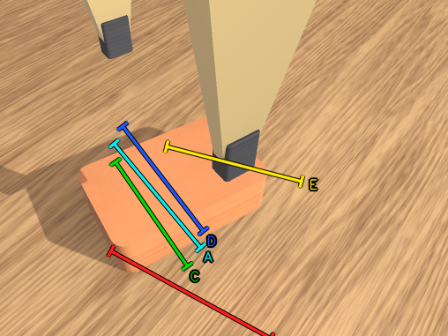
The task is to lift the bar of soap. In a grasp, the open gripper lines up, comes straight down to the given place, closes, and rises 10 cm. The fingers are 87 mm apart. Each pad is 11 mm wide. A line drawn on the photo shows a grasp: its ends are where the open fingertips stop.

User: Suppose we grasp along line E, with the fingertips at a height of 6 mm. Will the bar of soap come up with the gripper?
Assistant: No.
